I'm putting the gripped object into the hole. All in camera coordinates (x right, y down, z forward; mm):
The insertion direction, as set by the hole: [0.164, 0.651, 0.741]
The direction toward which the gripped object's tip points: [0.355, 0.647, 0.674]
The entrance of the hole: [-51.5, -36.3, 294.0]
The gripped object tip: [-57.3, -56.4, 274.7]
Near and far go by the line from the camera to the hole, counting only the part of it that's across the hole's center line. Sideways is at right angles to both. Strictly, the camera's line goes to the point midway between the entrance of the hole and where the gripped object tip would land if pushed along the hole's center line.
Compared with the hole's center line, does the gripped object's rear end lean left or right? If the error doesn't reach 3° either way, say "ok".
Left

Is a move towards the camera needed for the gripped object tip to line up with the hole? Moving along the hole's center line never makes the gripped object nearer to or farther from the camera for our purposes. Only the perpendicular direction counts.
Yes

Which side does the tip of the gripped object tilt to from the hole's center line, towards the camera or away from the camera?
Towards
